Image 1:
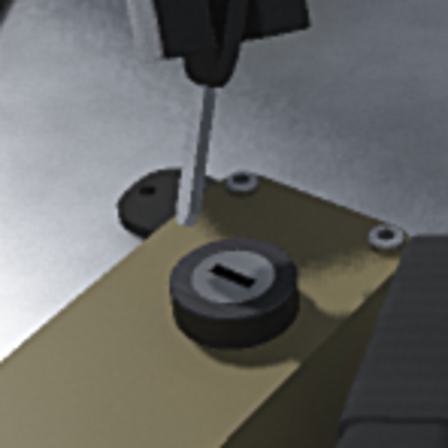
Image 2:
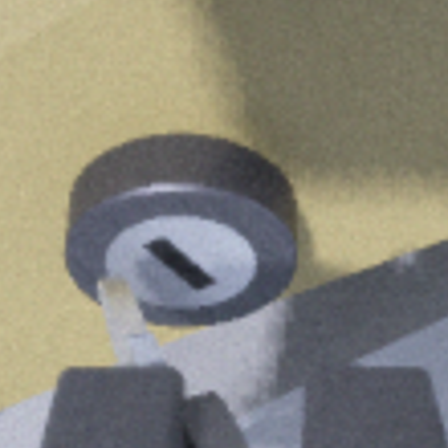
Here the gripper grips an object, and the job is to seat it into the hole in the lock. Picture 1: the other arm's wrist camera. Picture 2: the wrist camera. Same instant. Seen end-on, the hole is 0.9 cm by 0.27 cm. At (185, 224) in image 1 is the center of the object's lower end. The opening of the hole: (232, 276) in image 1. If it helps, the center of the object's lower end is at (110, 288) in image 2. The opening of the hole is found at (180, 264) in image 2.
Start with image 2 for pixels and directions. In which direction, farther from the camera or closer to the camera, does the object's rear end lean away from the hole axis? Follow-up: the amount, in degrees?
Closer, 20°

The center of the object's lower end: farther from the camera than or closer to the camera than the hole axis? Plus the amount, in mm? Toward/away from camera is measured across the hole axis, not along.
Closer, 6.5 mm

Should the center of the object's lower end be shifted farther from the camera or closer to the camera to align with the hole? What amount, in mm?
Farther, 6.5 mm

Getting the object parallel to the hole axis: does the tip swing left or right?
Right

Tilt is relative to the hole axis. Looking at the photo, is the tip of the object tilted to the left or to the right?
To the left.

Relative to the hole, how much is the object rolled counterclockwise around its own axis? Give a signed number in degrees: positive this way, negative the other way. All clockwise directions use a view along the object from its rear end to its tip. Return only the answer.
-34

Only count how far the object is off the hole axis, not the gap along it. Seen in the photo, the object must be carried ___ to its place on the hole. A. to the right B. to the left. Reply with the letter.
A

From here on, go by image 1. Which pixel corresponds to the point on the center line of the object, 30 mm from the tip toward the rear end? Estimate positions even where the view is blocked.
(208, 50)

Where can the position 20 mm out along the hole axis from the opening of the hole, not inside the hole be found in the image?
(222, 180)

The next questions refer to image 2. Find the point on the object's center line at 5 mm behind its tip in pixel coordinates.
(124, 320)

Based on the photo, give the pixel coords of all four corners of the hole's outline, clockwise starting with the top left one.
(141, 245), (163, 235), (218, 282), (196, 291)

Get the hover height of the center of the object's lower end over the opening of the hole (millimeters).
8.1 mm

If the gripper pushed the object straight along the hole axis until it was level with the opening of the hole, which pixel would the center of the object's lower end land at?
(115, 218)

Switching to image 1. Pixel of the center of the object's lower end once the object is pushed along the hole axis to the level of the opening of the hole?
(190, 261)

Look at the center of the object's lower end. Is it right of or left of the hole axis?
Left

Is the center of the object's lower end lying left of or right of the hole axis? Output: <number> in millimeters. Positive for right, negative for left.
-7.1
